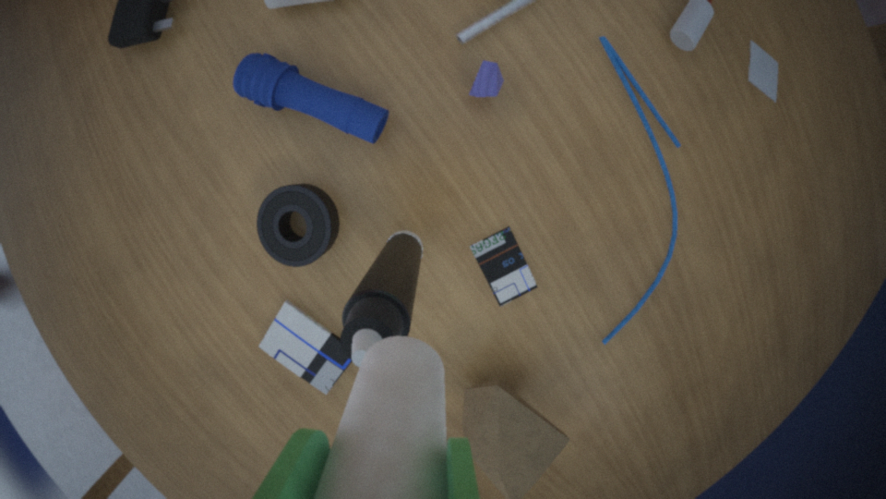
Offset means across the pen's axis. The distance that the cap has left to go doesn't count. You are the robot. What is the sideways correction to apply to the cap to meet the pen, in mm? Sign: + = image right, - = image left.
-9.9 mm
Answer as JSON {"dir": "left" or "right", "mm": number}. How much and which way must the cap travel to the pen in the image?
{"dir": "left", "mm": 9.9}
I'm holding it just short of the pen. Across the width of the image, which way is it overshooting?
To the right.
